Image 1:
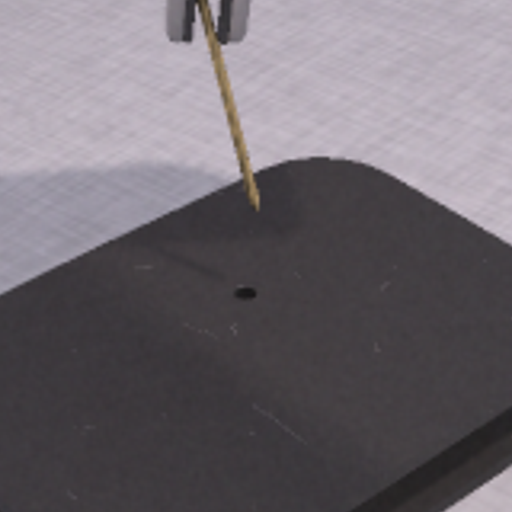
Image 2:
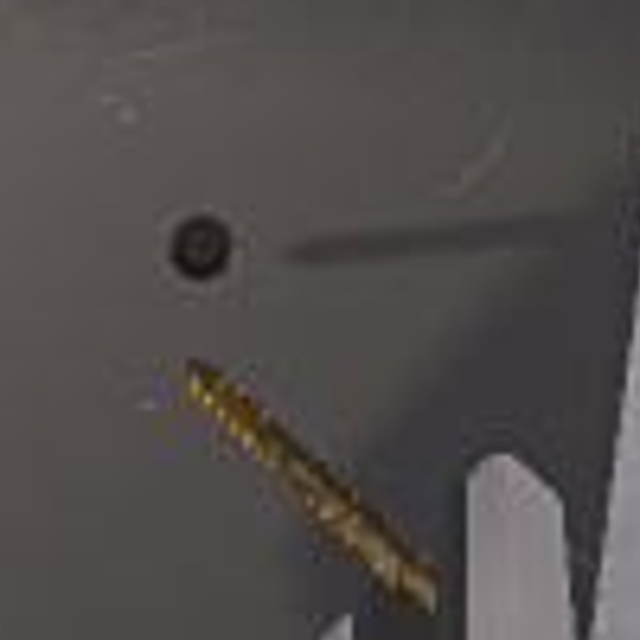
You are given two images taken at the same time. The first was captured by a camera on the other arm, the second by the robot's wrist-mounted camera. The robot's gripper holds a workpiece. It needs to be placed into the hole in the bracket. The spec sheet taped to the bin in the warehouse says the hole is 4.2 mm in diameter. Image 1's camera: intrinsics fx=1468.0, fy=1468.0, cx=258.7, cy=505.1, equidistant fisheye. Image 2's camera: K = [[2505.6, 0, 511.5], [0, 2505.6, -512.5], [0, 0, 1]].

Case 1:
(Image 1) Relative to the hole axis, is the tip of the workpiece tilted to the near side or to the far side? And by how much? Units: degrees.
17 degrees to the near side

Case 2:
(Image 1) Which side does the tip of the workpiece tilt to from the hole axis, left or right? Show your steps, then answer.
Tip at (257, 213)
30 mm back along its center line: (217, 58)
If it were straight, that would be at (255, 70)
The difference has a component of 38.7 px left
At about 5.7 px/mm, that's 38.7 / 5.7 = 6.8 mm
Its back end leans asin(6.8 / 30) = 13° that way, so its tip points right
Answer: right

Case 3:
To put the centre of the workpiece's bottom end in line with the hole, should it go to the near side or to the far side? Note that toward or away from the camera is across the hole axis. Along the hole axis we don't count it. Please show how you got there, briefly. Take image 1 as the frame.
Image 1: tip at (257, 213), hole at (245, 292)
Image 2: tip at (189, 361), hole at (201, 248)
Let g be the gap along the axis, d the offset away from image 1's camera, and s the offset to the right in image 1
s ≈ 2.3 mm
In image 1 it looks 14.7 mm out along the axis: 0.8 g + 0.6 d = 14.7
In image 2 it looks -0.5 mm across the axis (right is positive): 0.68 d - 0.73 s = -0.5
Solving: g = 17.1 mm, d = 1.7 mm
Answer: near side

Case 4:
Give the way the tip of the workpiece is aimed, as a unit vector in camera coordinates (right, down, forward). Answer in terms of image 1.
[0.24, 0.86, 0.46]

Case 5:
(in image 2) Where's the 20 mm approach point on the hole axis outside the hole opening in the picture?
(198, 330)

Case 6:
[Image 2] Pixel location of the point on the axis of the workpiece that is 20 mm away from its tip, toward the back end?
(311, 478)

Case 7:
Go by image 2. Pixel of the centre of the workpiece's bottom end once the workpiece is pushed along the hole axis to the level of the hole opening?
(192, 288)

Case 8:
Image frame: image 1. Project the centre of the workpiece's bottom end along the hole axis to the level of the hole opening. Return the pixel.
(257, 287)
